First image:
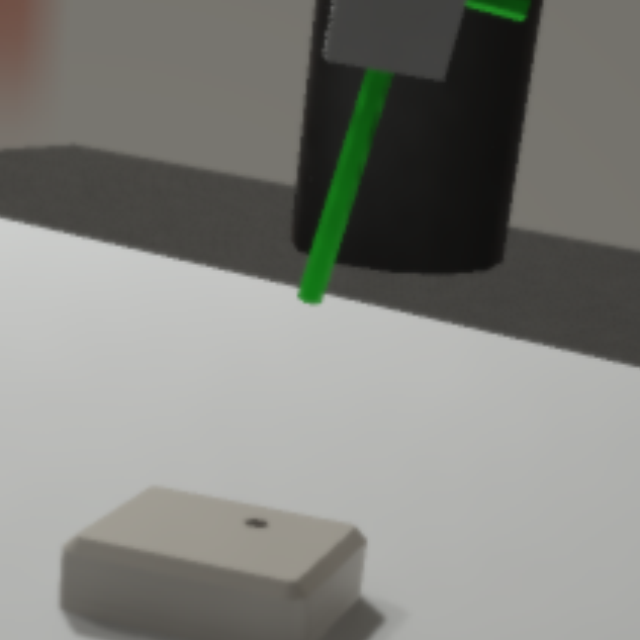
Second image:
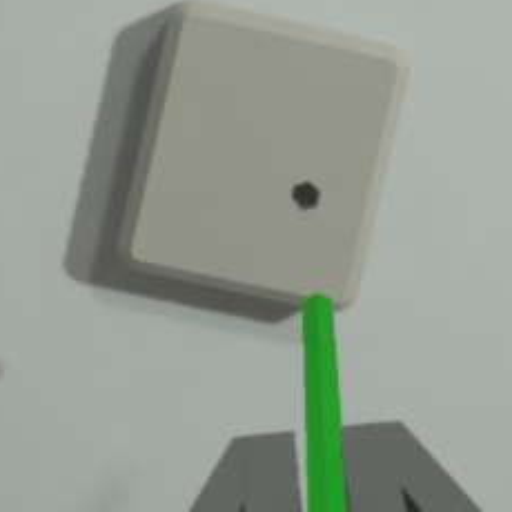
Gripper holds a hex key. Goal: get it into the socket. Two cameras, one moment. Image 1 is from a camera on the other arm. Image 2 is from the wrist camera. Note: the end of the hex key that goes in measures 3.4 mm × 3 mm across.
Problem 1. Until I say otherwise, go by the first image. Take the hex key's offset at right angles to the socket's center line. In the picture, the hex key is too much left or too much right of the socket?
Too much right
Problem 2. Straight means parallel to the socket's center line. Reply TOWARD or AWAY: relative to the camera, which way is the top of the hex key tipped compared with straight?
TOWARD
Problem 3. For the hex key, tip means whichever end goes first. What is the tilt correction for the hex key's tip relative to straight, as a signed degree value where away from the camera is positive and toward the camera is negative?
-3.6°
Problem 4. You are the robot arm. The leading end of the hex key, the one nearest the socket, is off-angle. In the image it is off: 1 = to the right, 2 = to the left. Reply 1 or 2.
2
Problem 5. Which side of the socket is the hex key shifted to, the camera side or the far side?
The camera side, 1.1 mm.
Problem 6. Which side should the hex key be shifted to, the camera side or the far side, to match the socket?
The far side, 1.1 mm.
